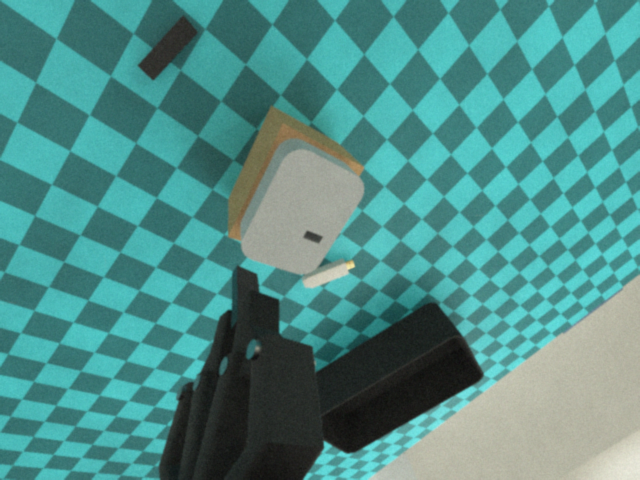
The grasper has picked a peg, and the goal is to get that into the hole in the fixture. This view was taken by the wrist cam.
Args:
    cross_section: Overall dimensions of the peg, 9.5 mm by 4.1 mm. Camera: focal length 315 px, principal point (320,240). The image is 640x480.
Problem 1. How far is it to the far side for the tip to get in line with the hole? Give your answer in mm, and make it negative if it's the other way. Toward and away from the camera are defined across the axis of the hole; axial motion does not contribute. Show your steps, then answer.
Tip at (244,273), hole at (313,237)
Gap along the axis ≈ 31.3 mm
Pushed straight in, it lands at (242,235)
Its miss has a component of 17.9 px to the near side
Scale that way ≈ 1.65 px/mm
Offset = 17.9 / 1.65 = 10.8 mm
=> 10.8
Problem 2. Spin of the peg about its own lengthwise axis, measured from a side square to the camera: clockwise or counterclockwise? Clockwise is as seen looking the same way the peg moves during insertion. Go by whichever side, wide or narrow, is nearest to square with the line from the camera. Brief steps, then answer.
Across its tip, its midline runs from (234,268) to (254,277)
Square to the camera, that would run from (233,274) to (256,272)
So it's rolled about 31° clockwise
=> Clockwise
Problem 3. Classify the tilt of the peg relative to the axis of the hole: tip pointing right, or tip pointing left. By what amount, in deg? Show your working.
Tip at (244,273)
10 mm back along its center line: (245,285)
If it were straight, that would be at (245,288)
The difference has a component of 0.7 px right
At about 2.61 px/mm, that's 0.7 / 2.61 = 0.3 mm
Its back end leans asin(0.3 / 10) = 2° that way, so its tip points left
=> Left, 2 degrees
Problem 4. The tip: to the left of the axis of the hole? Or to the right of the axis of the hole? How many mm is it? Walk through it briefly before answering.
Tip at (244,273), hole at (313,237)
Gap along the axis ≈ 31.3 mm
Pushed straight in, it lands at (242,235)
Its miss has a component of 68.0 px left
Scale that way ≈ 1.94 px/mm
Offset = 68.0 / 1.94 = 35.1 mm
=> Left, 35.1 mm
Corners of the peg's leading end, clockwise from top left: (237,265), (257,273), (252,281), (232,272)
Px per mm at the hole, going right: 1.9
